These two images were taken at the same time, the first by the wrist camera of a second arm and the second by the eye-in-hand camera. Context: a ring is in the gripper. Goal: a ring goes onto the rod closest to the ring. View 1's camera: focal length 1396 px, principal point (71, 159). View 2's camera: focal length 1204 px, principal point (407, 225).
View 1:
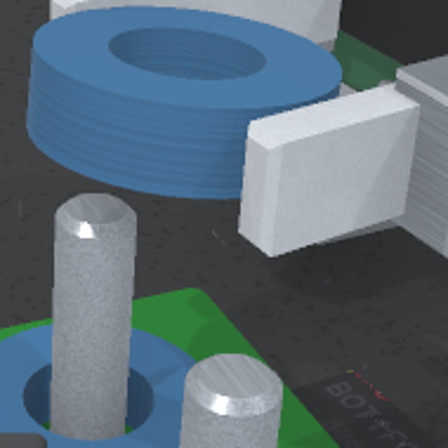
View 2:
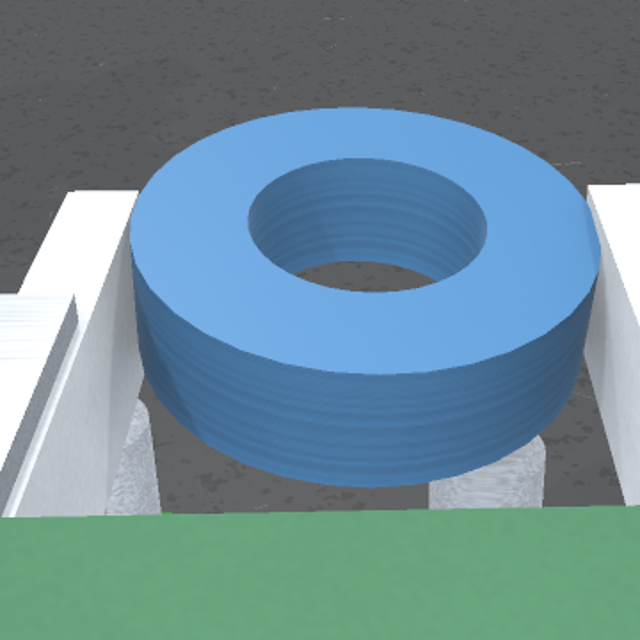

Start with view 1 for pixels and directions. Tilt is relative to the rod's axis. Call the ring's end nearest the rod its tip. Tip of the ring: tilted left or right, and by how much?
Left by 2.8°
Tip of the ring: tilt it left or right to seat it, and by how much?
Right by 2.8°
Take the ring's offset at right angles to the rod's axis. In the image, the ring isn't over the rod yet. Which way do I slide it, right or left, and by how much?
Left, 14.3 mm
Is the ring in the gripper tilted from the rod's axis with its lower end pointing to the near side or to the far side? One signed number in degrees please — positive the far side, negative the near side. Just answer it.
-6.0
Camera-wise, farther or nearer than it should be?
Nearer
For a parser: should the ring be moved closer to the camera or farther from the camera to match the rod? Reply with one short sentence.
It should be moved farther from the camera.
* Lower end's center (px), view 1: (176, 136)
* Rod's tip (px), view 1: (96, 208)
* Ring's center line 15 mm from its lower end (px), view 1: (186, 58)
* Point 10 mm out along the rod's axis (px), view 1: (98, 163)
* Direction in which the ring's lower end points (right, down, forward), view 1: [-0.08, 0.92, 0.39]
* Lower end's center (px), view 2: (362, 326)
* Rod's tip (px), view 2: (488, 438)
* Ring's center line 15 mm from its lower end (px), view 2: (367, 227)
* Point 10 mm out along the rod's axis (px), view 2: (490, 378)
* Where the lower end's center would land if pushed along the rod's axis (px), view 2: (365, 467)
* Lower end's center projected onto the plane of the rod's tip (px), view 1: (169, 241)
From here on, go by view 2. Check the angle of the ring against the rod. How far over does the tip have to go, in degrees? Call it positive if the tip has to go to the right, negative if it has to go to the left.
+3.7°
